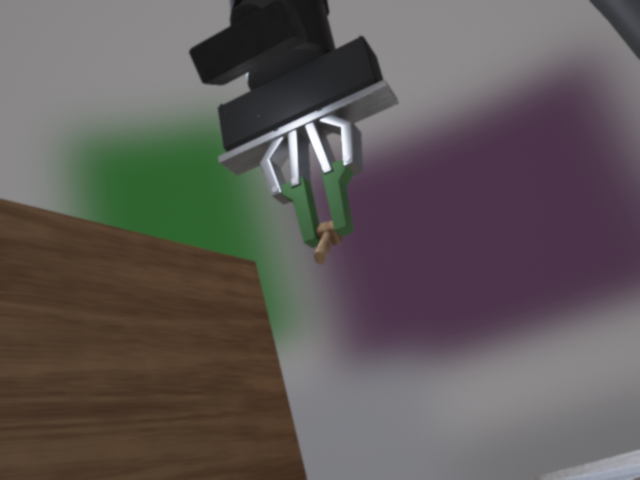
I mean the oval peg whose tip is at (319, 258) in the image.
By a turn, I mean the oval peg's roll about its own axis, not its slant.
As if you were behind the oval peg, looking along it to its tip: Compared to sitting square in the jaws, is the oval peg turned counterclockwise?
yes

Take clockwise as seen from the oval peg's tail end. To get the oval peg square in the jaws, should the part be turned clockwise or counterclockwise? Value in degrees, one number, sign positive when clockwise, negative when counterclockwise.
9
